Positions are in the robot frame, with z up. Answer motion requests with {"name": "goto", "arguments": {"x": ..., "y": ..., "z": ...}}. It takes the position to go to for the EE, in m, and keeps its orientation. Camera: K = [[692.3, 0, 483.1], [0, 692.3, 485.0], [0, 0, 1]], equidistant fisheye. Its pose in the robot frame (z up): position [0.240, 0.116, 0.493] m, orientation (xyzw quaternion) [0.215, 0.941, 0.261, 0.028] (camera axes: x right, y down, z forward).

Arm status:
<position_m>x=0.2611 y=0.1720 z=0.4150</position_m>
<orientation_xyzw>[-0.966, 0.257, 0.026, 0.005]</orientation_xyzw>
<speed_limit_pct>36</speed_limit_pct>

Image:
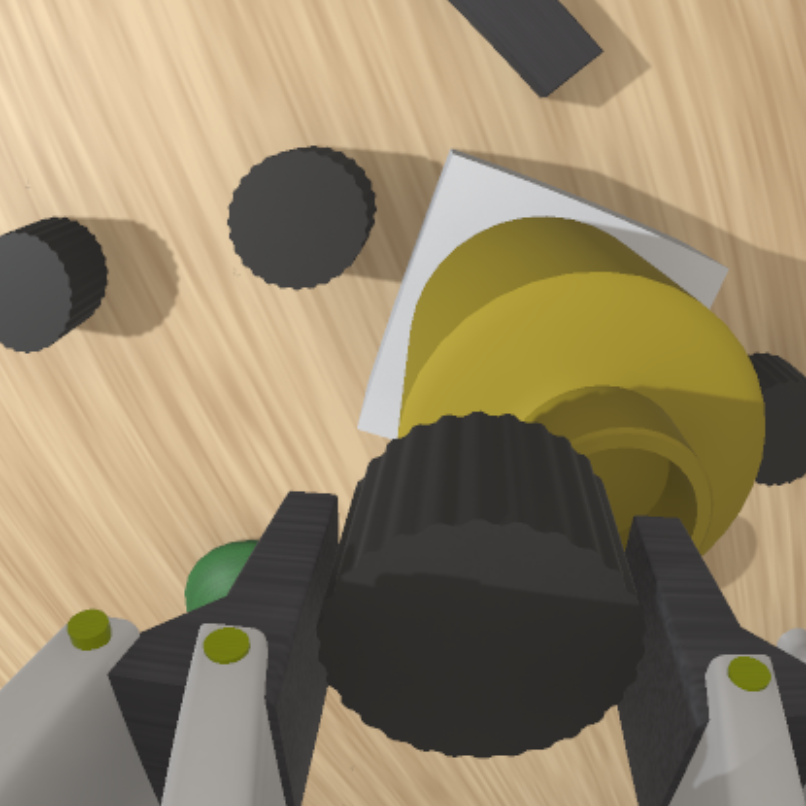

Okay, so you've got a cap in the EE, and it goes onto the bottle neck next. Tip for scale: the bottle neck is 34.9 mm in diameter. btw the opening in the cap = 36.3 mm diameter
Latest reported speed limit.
36%
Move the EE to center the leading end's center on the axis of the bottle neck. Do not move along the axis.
{"name": "goto", "arguments": {"x": 0.2418, "y": 0.1835, "z": 0.4150}}
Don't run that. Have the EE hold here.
{"name": "goto", "arguments": {"x": 0.2611, "y": 0.1720, "z": 0.4150}}
